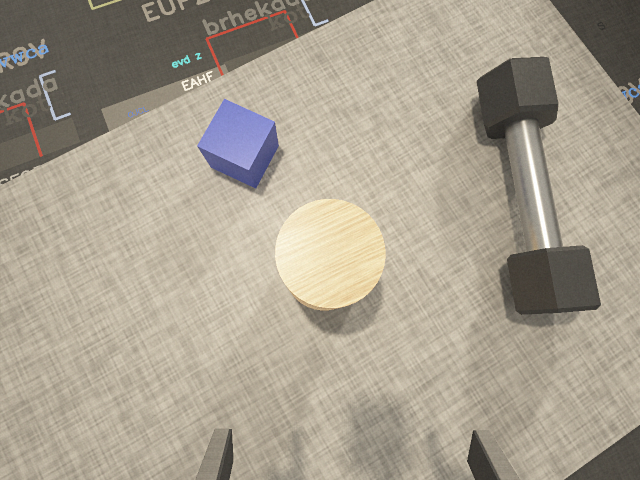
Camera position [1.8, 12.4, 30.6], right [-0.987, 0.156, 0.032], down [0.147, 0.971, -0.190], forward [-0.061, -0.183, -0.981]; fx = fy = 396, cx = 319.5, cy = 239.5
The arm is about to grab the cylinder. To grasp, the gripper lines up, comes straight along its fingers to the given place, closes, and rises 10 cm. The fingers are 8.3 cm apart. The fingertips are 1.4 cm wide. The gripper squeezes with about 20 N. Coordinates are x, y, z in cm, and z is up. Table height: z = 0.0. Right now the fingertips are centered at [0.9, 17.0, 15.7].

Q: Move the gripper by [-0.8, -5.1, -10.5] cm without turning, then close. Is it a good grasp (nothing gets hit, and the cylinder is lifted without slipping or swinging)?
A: No

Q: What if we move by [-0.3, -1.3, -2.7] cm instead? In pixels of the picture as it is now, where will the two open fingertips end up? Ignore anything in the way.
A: [248, 390] and [443, 392]

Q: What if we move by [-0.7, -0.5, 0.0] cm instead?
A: [251, 425] and [486, 427]

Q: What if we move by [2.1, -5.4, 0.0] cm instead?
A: [157, 298] and [382, 301]
